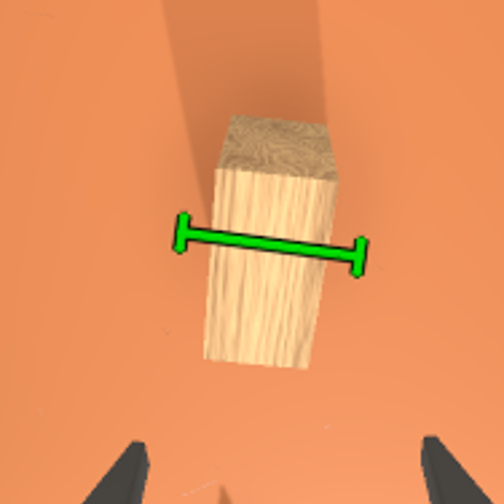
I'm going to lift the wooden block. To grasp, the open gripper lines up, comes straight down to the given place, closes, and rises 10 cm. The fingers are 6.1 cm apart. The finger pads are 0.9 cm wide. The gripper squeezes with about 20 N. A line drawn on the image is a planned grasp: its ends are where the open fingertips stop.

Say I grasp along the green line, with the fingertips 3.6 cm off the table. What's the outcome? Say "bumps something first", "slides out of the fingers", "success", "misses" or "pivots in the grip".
success
